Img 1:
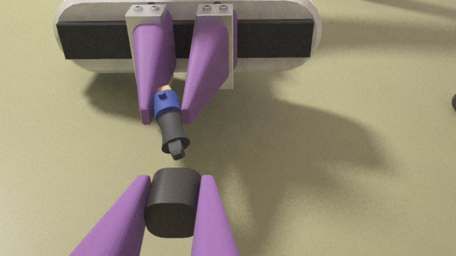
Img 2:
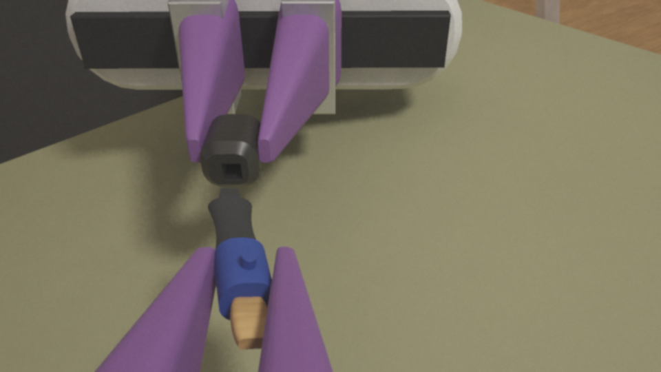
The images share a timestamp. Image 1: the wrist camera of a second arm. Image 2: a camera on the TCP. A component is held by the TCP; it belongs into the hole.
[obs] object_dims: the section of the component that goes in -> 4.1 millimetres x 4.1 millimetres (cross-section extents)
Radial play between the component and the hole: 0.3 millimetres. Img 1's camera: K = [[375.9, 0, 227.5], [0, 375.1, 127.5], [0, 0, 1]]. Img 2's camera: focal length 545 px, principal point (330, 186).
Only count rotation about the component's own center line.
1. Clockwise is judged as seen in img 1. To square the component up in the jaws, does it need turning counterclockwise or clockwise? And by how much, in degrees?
13.2 deg clockwise
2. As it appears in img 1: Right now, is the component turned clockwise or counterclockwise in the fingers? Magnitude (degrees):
13.2 deg counterclockwise
